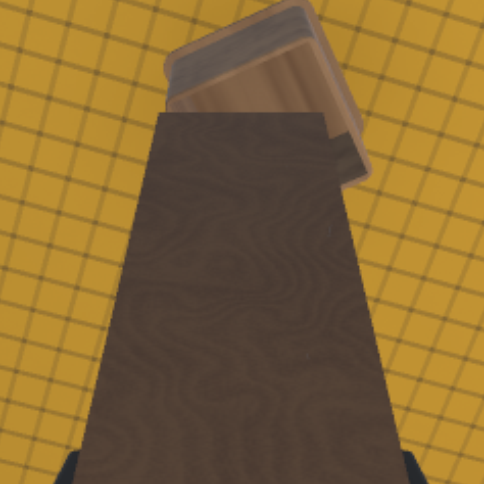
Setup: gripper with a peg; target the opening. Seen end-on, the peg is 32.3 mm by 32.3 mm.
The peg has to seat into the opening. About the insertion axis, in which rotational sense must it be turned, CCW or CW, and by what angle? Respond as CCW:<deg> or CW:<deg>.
CCW:25
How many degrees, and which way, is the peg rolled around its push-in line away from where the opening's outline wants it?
25° clockwise.
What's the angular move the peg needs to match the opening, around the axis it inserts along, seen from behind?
25 degrees counterclockwise
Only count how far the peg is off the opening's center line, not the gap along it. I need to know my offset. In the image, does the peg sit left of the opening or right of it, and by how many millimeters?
Left of it, 7 mm
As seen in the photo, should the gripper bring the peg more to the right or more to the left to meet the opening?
It should bring it more to the right.
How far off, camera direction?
3 mm too far from the camera.
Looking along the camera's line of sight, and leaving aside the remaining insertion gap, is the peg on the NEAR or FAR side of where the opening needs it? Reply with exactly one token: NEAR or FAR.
FAR
